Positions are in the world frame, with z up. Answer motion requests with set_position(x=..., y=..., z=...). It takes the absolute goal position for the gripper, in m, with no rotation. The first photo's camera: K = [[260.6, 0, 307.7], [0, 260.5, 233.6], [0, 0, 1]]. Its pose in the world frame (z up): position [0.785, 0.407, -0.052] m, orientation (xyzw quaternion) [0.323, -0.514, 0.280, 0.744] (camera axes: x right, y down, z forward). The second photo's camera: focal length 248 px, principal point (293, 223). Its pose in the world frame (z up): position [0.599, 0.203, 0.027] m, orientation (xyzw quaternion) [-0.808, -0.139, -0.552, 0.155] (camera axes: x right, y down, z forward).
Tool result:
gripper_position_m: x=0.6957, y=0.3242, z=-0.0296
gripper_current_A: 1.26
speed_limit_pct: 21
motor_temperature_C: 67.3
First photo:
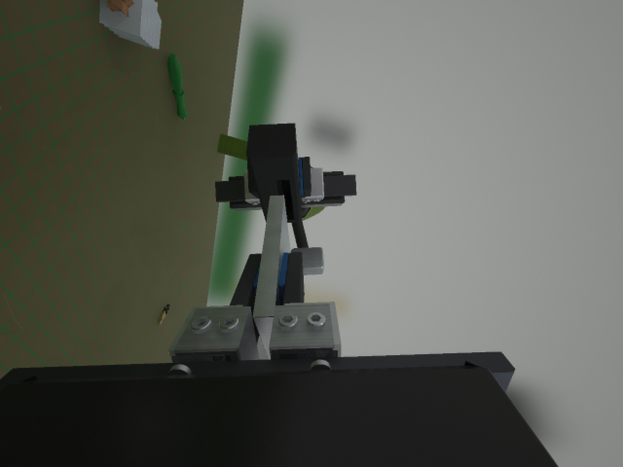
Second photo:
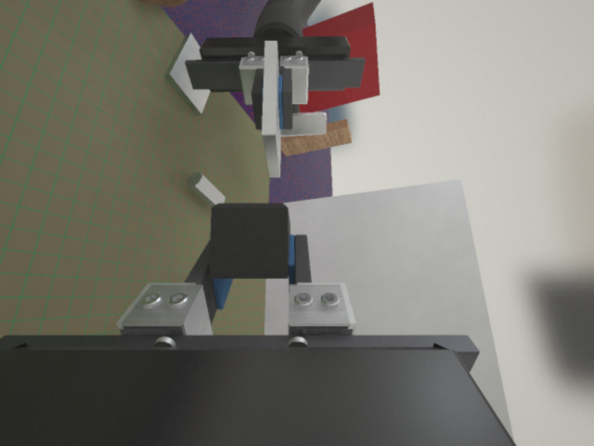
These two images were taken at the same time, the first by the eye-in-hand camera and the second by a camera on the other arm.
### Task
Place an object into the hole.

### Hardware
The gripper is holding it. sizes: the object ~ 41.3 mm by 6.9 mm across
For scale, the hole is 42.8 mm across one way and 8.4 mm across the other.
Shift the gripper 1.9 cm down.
set_position(x=0.6957, y=0.3242, z=-0.0486)
